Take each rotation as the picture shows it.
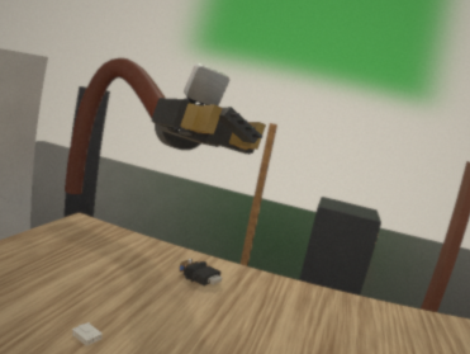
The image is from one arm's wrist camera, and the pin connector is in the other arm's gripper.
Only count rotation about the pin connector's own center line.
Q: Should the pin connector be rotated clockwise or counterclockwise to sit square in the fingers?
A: Counterclockwise
